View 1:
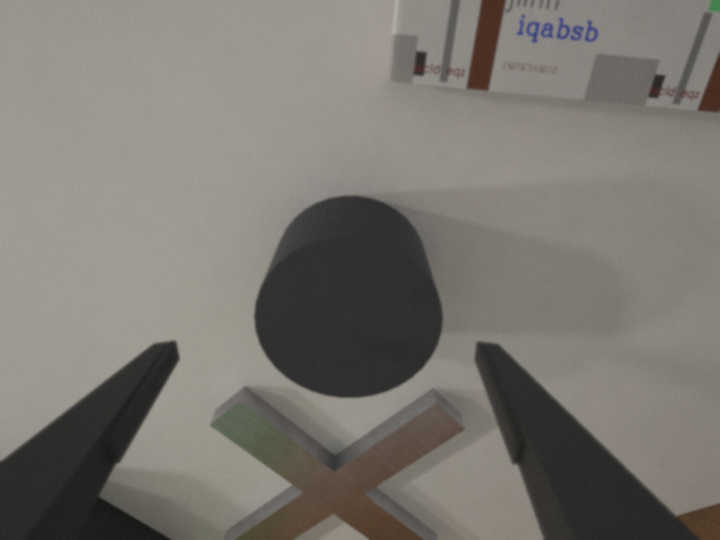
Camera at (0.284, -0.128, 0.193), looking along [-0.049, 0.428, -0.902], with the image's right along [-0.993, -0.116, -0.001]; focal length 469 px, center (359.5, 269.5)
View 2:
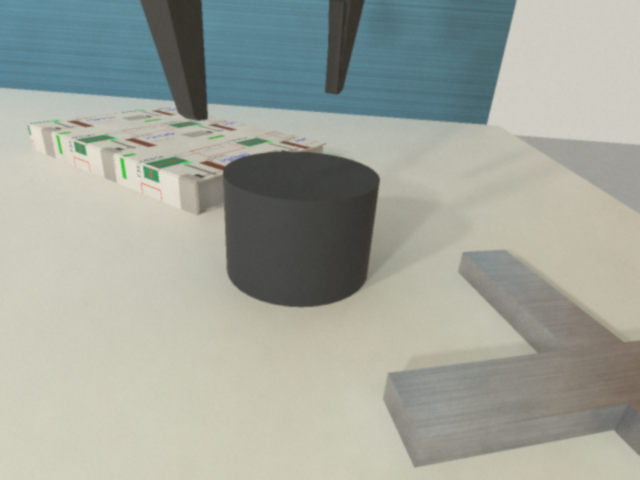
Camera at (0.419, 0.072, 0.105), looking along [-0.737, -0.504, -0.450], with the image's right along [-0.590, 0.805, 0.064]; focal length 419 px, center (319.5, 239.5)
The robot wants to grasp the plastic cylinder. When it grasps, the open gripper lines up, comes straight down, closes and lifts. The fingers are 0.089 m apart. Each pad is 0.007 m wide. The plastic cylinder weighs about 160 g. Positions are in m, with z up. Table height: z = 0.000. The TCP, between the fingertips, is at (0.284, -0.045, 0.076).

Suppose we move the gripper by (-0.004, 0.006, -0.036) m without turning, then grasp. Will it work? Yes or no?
Yes
